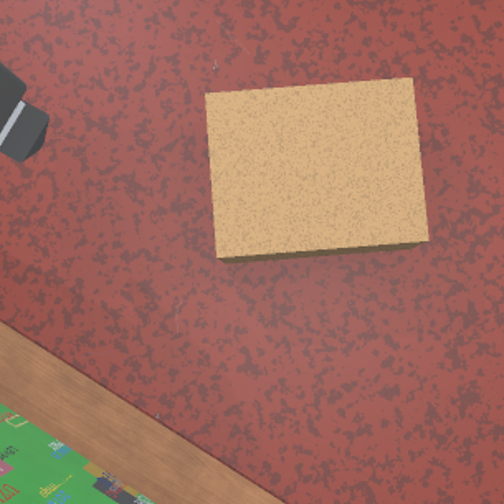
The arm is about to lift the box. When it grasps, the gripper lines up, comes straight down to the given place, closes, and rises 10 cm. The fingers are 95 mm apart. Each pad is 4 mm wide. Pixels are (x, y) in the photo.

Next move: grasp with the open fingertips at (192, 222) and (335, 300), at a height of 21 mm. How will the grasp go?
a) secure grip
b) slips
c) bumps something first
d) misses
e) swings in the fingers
b
